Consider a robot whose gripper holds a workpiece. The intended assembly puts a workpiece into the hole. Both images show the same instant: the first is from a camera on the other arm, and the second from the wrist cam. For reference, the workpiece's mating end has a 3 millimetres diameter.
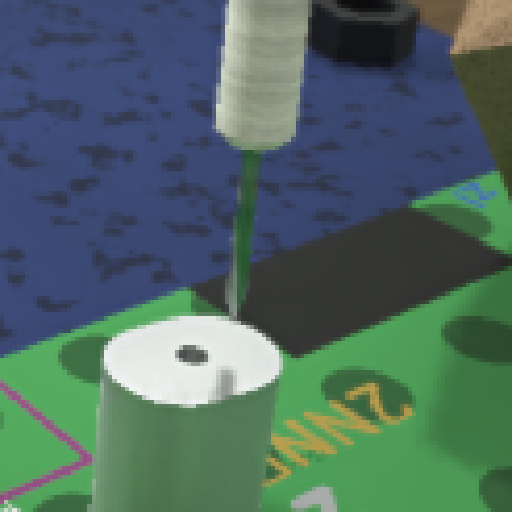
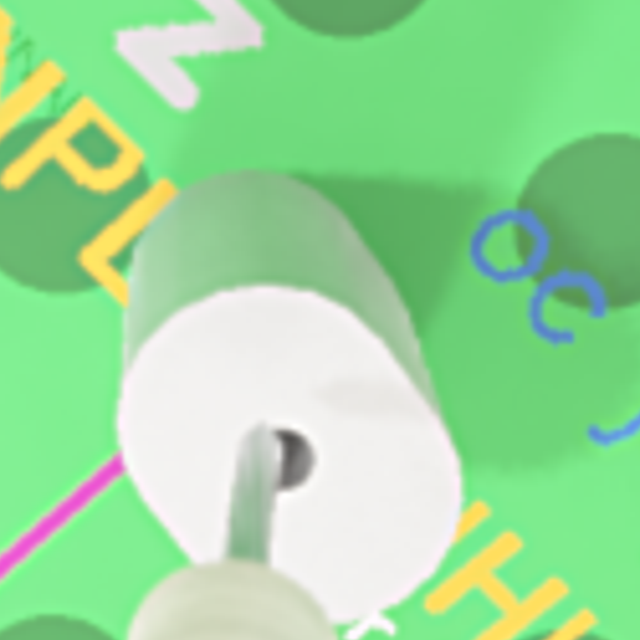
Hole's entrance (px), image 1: (192, 355)
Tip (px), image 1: (232, 321)
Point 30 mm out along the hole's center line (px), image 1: (212, 183)
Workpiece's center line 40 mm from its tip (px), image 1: (261, 74)
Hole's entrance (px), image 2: (280, 460)
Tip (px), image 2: (262, 422)
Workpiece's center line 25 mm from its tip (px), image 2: (240, 596)
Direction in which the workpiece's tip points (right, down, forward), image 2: [0.09, -0.26, 0.96]
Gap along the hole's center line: 5.9 mm
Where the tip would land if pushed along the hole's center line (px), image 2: (259, 389)
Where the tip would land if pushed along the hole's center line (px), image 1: (228, 353)
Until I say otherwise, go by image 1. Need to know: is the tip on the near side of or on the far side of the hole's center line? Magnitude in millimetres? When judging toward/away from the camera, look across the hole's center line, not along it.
Far side, 2.1 mm
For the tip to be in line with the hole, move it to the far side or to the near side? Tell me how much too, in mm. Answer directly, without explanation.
Near side, 2.1 mm
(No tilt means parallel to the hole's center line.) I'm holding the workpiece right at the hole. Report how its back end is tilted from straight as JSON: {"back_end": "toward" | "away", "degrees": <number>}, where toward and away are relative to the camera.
{"back_end": "away", "degrees": 5}
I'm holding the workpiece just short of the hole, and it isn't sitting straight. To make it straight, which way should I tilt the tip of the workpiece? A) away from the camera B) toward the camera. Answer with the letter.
A
